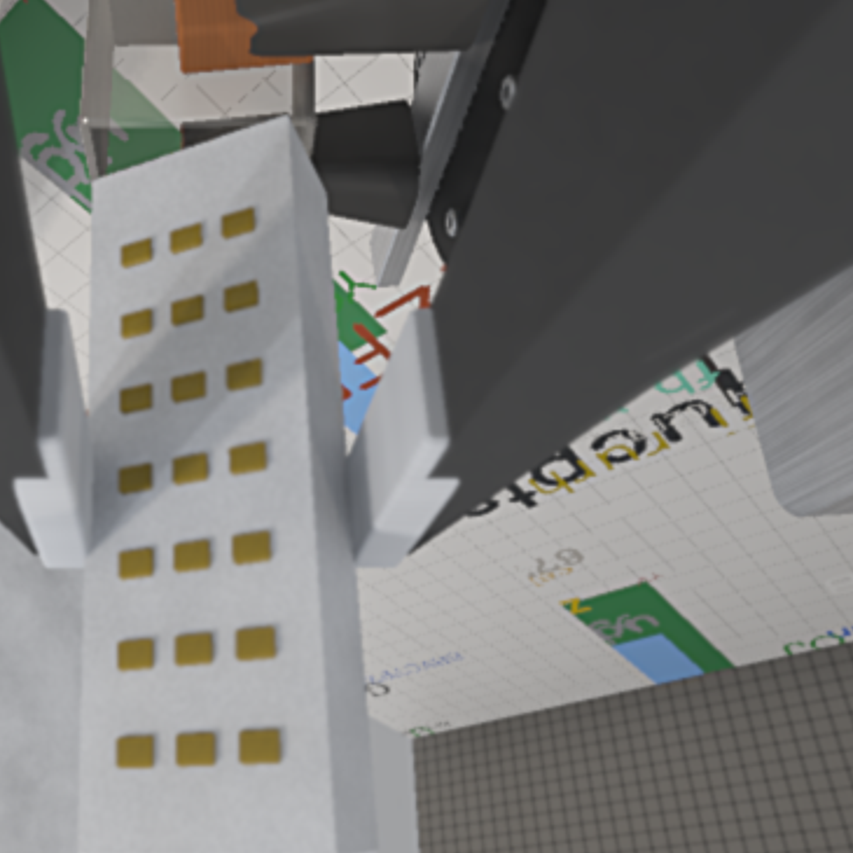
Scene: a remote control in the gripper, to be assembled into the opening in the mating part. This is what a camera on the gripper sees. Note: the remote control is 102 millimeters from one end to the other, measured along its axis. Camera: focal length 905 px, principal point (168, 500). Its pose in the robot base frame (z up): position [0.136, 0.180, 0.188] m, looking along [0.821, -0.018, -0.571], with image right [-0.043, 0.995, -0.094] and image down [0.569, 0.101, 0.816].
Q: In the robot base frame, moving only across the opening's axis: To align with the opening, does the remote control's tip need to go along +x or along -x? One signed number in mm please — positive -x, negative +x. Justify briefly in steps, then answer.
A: Move right ≈ -2.2 mm, along [-0.06, 1.00, -0.06]
Move to the far side ≈ 8.8 mm, along [0.95, 0.03, -0.31]
x: -2.2 × -0.06 + 8.8 × 0.95 = 8.5 mm
Answer: -8.5
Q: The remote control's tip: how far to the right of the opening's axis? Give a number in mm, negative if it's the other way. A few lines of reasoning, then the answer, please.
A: Tip at (210, 182), opening at (197, 170)
Gap along the axis ≈ 8.8 mm
Pushed straight in, it lands at (211, 136)
Its miss has a component of 12.9 px right
Scale that way ≈ 5.92 px/mm
Offset = 12.9 / 5.92 = 2.2 mm
Answer: 2.2
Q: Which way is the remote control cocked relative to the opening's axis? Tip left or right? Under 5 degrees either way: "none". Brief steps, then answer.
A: Tip at (210, 182)
50 mm back along its center line: (219, 471)
If it were straight, that would be at (204, 476)
The difference has a component of 14.4 px right
At about 6.93 px/mm, that's 14.4 / 6.93 = 2.1 mm
Its back end leans asin(2.1 / 50) = 2° that way, so its tip points left
Answer: none
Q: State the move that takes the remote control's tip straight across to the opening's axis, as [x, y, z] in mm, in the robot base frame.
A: [8.4, -1.9, -2.6]
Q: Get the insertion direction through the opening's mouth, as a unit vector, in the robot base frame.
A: [-0.31, -0.07, -0.95]
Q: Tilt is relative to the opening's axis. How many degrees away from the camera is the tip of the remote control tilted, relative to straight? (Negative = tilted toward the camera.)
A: 2°
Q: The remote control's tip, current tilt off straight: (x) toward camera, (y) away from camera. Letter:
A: y
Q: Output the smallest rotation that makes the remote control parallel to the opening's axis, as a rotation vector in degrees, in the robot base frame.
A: [2, 2, -1]
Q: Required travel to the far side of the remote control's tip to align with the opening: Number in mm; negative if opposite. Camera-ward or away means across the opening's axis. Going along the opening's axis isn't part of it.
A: 8.8
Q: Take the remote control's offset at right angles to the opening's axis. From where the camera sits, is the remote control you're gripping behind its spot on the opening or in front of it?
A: In front
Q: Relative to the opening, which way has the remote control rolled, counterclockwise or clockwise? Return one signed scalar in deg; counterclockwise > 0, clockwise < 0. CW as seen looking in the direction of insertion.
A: 23
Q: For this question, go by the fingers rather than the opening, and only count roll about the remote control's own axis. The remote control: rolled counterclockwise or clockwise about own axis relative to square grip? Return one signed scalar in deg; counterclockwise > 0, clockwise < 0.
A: 26
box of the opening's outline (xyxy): [89, 126, 305, 208]
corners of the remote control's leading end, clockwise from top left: (100, 177), (282, 115), (318, 186), (150, 237)
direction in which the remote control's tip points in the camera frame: [-0.01, -0.94, 0.33]
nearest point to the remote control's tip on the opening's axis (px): (196, 214)
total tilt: 3 degrees
